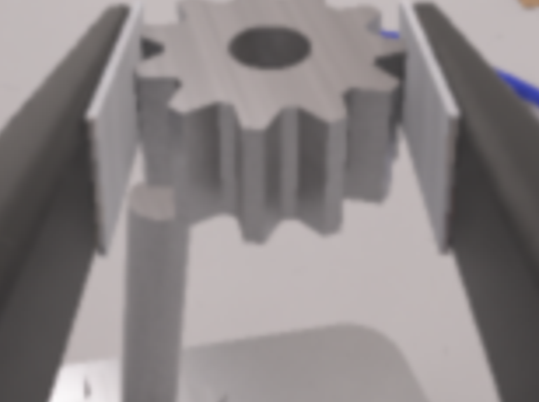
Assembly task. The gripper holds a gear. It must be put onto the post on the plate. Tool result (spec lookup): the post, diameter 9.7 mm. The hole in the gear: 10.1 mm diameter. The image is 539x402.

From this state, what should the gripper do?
Swing the gear's rear end 6 deg right and 2 deg to the far side, pivoting on its leading end. Shift the gear 14.4 mm left and 11.1 mm to the far side. Then guide it straight on.
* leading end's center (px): (269, 155)
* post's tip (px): (160, 198)
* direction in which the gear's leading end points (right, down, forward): [0.01, 0.83, 0.55]
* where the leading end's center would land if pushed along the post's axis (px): (256, 257)
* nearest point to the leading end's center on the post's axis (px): (166, 99)
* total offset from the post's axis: 18.2 mm
